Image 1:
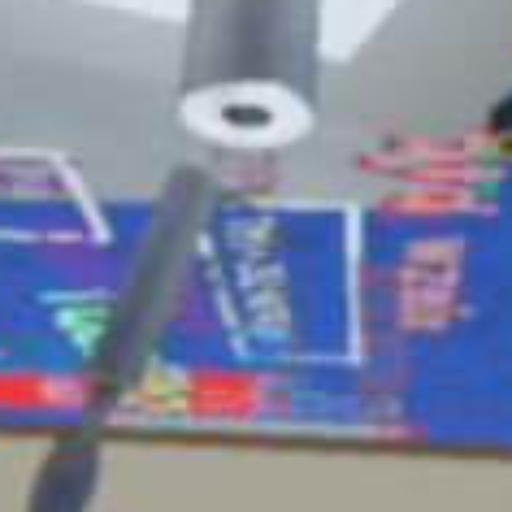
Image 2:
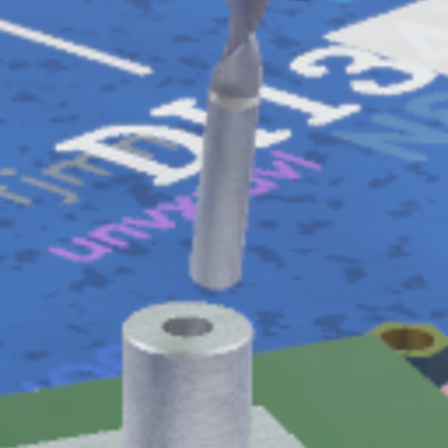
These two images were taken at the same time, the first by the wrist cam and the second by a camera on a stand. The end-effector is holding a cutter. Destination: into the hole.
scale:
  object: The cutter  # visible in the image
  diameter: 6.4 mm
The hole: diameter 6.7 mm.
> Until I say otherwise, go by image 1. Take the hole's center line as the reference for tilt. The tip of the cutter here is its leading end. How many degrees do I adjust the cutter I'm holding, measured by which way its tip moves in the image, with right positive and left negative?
-15.4°

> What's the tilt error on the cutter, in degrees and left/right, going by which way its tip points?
15.4° right

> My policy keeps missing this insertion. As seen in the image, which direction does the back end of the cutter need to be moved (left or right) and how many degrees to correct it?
Right, 15.4 degrees

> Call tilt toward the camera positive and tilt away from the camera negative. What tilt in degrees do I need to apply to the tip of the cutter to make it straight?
+7.2°

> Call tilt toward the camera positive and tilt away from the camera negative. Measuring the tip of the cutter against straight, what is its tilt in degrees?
-7.2°

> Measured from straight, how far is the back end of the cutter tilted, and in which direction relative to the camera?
7.2°, toward the camera

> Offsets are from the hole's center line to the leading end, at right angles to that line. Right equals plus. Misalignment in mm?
-5.3 mm
